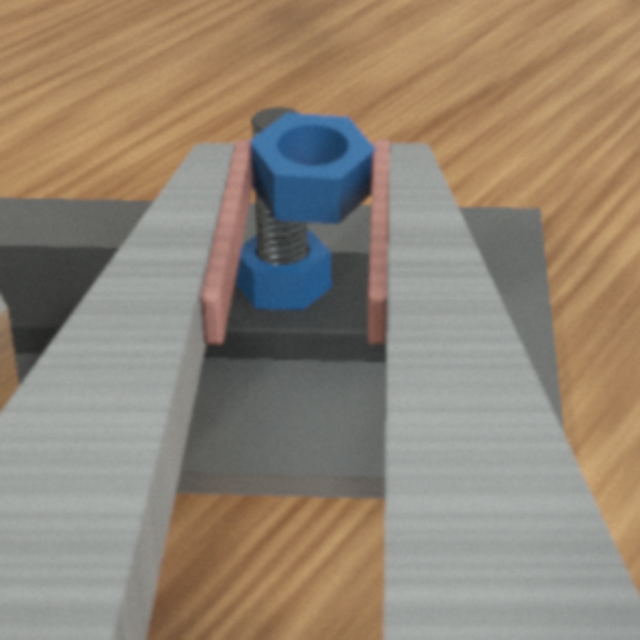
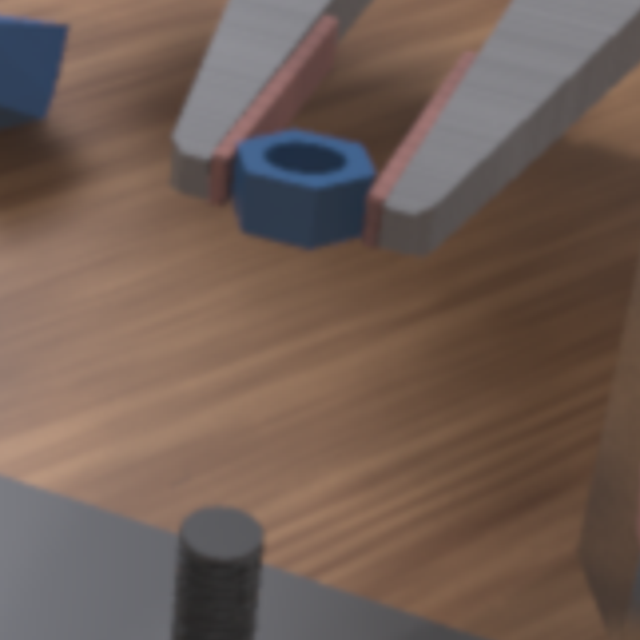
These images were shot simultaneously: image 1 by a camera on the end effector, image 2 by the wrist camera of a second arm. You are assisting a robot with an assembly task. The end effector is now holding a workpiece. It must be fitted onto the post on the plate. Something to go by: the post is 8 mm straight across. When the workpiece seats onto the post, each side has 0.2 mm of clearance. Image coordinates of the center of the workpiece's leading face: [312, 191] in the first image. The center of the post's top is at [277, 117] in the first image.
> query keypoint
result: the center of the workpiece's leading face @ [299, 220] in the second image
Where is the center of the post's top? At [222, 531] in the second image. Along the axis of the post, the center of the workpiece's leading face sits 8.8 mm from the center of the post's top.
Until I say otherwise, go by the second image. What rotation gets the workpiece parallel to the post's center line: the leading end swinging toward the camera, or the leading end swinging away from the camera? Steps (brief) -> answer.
Leading end at [299, 220]
10 mm back along its center line: [308, 127]
If it were straight, that would be at [308, 134]
The difference has a component of 7.5 px away from the camera
At about 5.12 px/mm, that's 7.5 / 5.12 = 1.5 mm
Its back end leans asin(1.5 / 10) = 9° that way, so its leading end points toward the camera
Final answer: Away
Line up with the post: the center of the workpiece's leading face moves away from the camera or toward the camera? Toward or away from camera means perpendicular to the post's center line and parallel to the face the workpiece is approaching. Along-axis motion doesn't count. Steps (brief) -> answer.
The second image: leading end at [299, 220], post at [222, 531]
The first image: leading end at [312, 191], post at [277, 117]
Let g be the gap along the axis, d the offset away from the second image's camera, and s the offset to the right in the second image
s ≈ 4.2 mm
In the second image it looks 31.7 mm out along the axis: 0.77 g + 0.64 d - 0.01 s = 31.7
In the first image it looks -9.0 mm out along the axis: 0.9 g - 0.42 d - 0.09 s = -9.0
Solving: g = 8.7 mm, d = 39.1 mm
Final answer: Toward
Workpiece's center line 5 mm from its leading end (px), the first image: [312, 157]
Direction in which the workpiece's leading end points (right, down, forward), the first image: [-0.05, 0.83, 0.56]
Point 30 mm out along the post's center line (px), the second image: [248, 250]
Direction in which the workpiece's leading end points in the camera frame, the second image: [-0.08, 0.87, 0.48]
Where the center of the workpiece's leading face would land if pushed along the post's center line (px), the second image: [291, 293]
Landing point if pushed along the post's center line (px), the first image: [314, 254]
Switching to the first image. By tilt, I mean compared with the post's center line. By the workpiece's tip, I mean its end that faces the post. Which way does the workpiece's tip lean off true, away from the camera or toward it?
Away
